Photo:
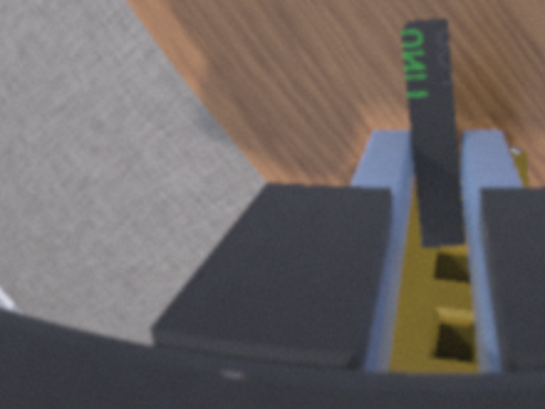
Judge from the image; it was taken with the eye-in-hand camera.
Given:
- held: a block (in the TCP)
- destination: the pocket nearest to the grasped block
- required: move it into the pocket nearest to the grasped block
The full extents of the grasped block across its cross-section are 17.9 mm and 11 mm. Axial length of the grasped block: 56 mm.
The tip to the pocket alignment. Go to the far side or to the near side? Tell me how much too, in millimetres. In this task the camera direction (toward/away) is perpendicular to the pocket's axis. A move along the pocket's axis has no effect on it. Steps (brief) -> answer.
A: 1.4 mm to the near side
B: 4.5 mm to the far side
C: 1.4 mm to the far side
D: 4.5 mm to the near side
Tip at [444, 233], pocket at [457, 334]
Gap along the axis ≈ 43.4 mm
Pushed straight in, it lands at [430, 341]
Its miss has a component of 10.5 px to the near side
Scale that way ≈ 2.31 px/mm
Offset = 10.5 / 2.31 = 4.5 mm
So: B

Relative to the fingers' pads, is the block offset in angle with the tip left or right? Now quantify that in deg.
right, 5 degrees

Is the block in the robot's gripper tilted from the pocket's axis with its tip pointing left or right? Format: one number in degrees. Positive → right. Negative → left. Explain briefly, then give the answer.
Tip at [444, 233]
50 mm back along its center line: [427, 46]
If it were straight, that would be at [465, 58]
The difference has a component of 41.3 px left
At about 4.23 px/mm, that's 41.3 / 4.23 = 9.8 mm
Its rear end leans asin(9.8 / 50) = 11° that way, so its tip points right
So: 11

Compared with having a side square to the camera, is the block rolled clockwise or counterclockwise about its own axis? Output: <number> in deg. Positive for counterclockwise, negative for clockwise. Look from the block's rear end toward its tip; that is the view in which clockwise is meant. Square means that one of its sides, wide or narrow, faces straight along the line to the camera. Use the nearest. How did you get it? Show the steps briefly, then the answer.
Across its tip, its midline runs from [426, 234] to [462, 232]
Square to the camera, that would run from [426, 234] to [462, 231]
So it's rolled about 2° clockwise
So: -2

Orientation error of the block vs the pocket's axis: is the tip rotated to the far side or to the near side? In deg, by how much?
near side, 12 degrees

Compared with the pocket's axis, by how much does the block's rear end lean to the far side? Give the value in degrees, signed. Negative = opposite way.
12

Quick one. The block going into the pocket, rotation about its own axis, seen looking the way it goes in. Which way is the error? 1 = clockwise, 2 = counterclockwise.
2

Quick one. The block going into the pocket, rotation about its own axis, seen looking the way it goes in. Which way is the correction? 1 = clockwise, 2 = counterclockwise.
1

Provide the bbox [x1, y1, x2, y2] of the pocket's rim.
[434, 311, 478, 359]

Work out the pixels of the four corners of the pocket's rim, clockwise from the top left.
[441, 311], [478, 316], [475, 359], [434, 354]

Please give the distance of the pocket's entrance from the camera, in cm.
19.6 cm
